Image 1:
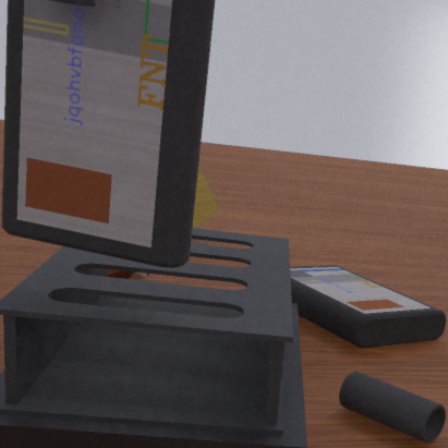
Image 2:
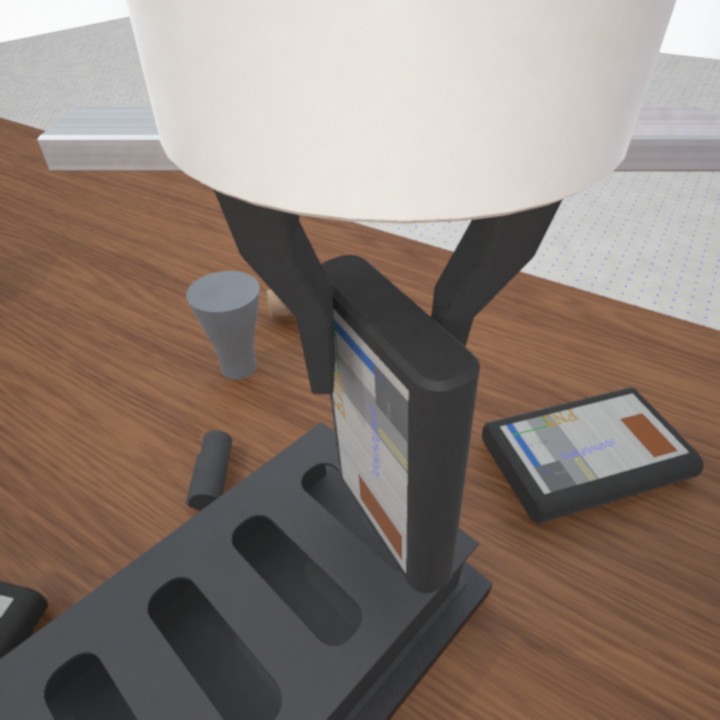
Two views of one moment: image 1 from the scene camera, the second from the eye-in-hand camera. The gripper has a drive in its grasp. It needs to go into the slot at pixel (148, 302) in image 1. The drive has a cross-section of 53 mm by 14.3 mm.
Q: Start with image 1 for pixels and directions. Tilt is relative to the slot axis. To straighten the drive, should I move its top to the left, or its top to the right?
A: Top to the left

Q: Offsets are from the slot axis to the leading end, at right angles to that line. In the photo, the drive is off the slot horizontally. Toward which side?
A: The left side

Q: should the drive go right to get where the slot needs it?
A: yes

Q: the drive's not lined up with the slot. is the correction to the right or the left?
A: to the right
